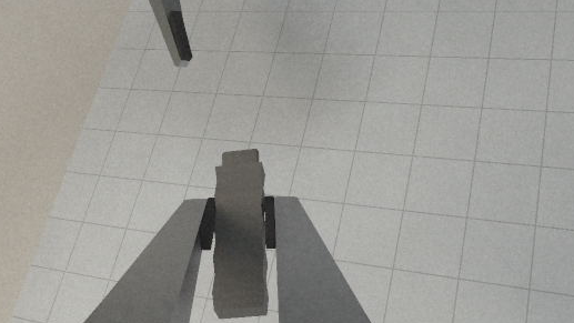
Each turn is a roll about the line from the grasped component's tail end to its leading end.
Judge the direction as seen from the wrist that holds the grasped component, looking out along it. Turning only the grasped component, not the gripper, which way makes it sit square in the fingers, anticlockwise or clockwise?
clockwise
